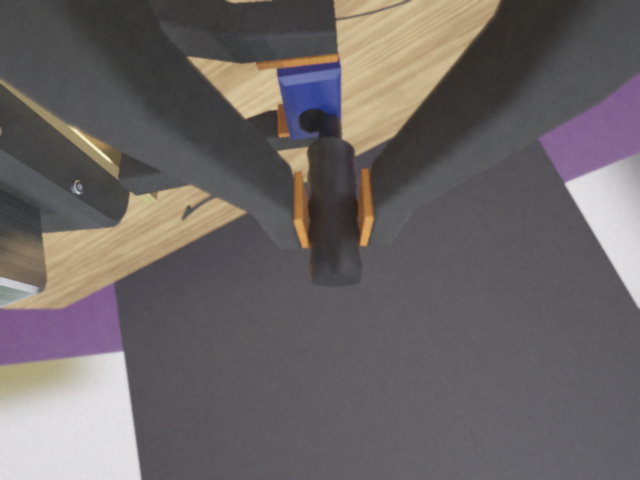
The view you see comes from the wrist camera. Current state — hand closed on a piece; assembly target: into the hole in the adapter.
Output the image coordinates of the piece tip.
[330, 123]

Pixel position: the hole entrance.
[312, 121]

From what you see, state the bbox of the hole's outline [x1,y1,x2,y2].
[299, 109, 326, 132]

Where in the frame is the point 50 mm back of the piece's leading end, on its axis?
[335, 272]

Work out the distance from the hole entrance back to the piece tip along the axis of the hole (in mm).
1 mm

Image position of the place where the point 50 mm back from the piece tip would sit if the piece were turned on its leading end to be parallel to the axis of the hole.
[355, 269]

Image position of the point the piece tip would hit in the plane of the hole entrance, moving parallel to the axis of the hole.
[329, 120]

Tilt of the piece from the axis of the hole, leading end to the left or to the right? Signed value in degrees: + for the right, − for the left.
+7

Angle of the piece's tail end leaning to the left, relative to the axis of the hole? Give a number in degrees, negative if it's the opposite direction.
+7

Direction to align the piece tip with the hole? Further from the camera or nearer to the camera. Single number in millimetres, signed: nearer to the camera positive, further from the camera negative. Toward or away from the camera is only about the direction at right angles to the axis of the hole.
+1

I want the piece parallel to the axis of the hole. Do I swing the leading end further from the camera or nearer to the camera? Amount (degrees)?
Further, 2°

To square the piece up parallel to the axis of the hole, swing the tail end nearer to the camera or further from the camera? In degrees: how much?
Nearer, 2°

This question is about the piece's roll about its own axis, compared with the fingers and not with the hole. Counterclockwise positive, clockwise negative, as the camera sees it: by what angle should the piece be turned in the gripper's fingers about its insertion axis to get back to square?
-8°

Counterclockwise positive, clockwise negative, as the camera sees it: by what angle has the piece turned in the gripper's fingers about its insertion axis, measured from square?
8°

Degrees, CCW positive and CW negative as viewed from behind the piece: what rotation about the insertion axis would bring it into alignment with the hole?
-8°

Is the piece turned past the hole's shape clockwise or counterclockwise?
counterclockwise

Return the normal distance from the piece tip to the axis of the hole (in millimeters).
6 mm
